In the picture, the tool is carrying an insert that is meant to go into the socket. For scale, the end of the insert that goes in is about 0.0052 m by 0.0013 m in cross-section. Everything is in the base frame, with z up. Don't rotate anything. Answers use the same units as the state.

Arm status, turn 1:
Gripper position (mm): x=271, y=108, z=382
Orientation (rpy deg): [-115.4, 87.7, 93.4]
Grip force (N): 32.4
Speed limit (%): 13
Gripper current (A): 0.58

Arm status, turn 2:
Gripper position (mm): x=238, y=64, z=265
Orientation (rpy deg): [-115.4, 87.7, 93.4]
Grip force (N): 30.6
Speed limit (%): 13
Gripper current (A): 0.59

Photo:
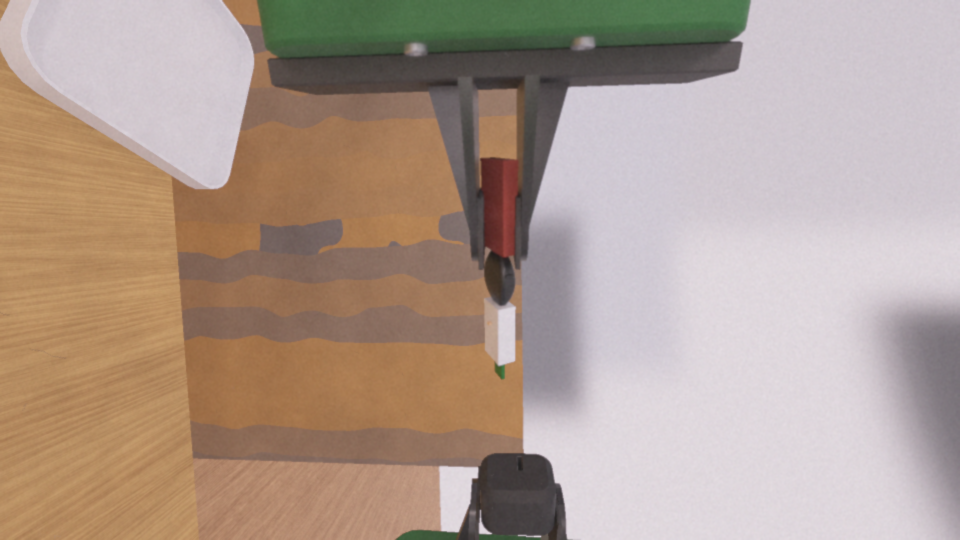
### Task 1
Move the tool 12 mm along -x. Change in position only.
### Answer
x=-12, y=0, z=0

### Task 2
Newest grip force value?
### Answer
30.6 N

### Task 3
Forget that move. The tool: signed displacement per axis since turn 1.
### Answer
x=-33, y=-44, z=-117

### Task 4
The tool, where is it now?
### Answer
x=238, y=64, z=265
